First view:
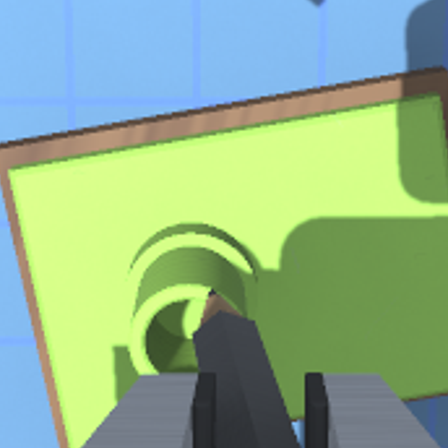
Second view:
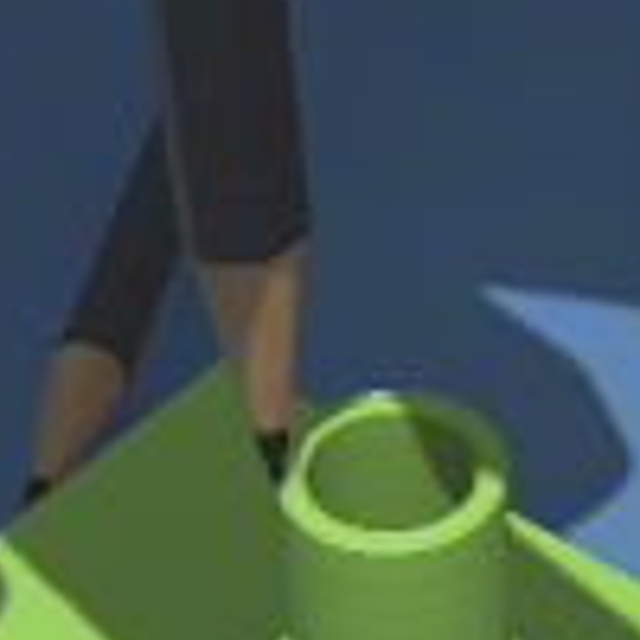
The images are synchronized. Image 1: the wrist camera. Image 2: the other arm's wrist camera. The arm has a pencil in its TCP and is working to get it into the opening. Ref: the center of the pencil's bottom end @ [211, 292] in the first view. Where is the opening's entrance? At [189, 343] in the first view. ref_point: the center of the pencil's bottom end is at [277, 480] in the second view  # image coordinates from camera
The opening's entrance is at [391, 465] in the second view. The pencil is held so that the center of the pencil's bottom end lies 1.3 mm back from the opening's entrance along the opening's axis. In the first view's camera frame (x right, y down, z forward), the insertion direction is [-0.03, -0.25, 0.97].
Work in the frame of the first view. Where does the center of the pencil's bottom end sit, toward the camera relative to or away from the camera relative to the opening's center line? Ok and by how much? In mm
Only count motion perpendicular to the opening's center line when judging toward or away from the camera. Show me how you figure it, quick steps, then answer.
The first view: leading end at [211, 292], opening at [189, 343]
The second view: leading end at [277, 480], opening at [391, 465]
Let g be the gap along the axis, d the offset away from the first view's camera, and s the offset to the right in the first view
s ≈ 3.0 mm
In the first view it looks -7.3 mm out along the axis: 0.31 g + 0.95 d - 0.02 s = -7.3
In the second view it looks -0.6 mm out along the axis: 0.73 g + 0.4 d + 0.56 s = -0.6
Solving: g = 1.3 mm, d = -8.0 mm
Answer: Toward, 8.0 mm
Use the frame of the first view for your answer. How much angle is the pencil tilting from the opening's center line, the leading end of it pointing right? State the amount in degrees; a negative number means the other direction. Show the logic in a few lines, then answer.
Leading end at [211, 292]
50 mm back along its center line: [252, 434]
If it were straight, that would be at [211, 424]
The difference has a component of 40.8 px right
At about 9.49 px/mm, that's 40.8 / 9.49 = 4.3 mm
Its rear end leans asin(4.3 / 50) = 5° that way, so its leading end points left
Answer: -5
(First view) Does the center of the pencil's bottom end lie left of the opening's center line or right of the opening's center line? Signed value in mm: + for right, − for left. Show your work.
Leading end at [211, 292], opening at [189, 343]
Gap along the axis ≈ 1.3 mm
Pushed straight in, it lands at [211, 290]
Its miss has a component of 21.2 px right
Scale that way ≈ 7.01 px/mm
Offset = 21.2 / 7.01 = 3.0 mm
Answer: 3.0
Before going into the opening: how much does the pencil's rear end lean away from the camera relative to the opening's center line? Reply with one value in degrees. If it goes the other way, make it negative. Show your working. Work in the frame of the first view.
Leading end at [211, 292]
50 mm back along its center line: [252, 434]
If it were straight, that would be at [211, 424]
The difference has a component of 10.1 px away from the camera
At about 8.89 px/mm, that's 10.1 / 8.89 = 1.1 mm
Its rear end leans asin(1.1 / 50) = 1° that way, so its leading end points toward the camera
Answer: 1
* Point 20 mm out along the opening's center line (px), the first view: [186, 392]
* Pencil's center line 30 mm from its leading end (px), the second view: [231, 127]
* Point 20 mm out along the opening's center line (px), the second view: [379, 253]
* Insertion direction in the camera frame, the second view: [0.03, 0.78, 0.62]
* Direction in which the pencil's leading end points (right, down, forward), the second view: [0.07, 0.83, 0.56]
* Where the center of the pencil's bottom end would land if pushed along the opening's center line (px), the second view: [278, 493]
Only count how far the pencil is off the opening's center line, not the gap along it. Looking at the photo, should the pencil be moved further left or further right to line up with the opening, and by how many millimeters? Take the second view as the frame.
Further right, 8.4 mm
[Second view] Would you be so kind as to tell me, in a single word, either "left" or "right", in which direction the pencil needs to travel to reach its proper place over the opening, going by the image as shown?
right
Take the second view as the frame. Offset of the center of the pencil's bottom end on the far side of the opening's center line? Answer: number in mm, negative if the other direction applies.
-2.0
